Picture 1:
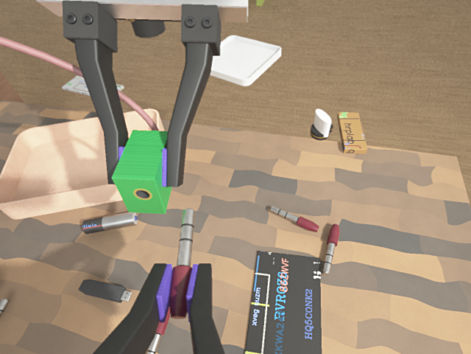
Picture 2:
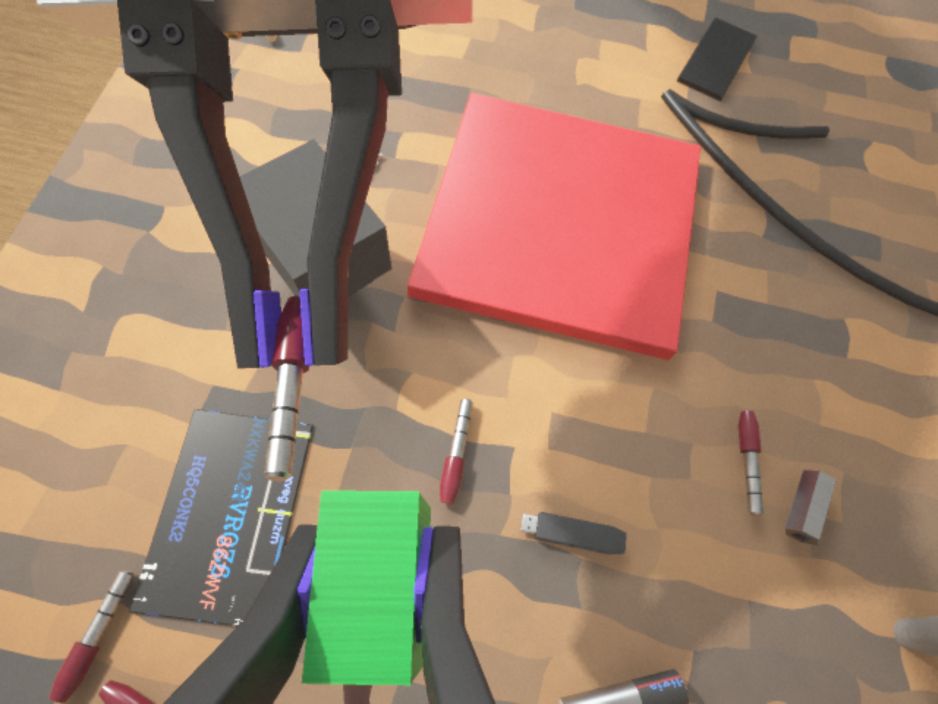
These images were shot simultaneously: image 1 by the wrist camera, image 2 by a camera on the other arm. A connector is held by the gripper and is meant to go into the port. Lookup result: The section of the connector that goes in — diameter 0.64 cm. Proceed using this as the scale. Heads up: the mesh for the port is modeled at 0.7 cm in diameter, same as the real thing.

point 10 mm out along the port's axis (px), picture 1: (137, 210)
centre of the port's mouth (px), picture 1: (142, 194)
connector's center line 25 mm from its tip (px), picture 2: (288, 383)
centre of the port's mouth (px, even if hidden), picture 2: (371, 498)
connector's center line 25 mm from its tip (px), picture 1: (184, 258)
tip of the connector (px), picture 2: (277, 479)
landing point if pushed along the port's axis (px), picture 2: (274, 499)
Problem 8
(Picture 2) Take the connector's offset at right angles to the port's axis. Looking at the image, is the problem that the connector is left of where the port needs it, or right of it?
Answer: It's left of it.
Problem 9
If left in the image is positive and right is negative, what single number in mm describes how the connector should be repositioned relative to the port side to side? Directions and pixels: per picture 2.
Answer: -22 mm
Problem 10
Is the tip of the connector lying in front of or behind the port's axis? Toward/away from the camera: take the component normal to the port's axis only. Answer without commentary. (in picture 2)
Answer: behind
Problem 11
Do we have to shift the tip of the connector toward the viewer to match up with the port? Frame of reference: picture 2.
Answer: yes
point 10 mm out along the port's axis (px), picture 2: (374, 454)
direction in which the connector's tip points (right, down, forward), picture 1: [0.00, -0.83, 0.55]
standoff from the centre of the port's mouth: 5 mm
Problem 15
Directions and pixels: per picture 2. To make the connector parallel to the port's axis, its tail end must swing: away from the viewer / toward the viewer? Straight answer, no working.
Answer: toward
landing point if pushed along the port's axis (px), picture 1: (190, 202)
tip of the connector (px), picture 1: (189, 210)
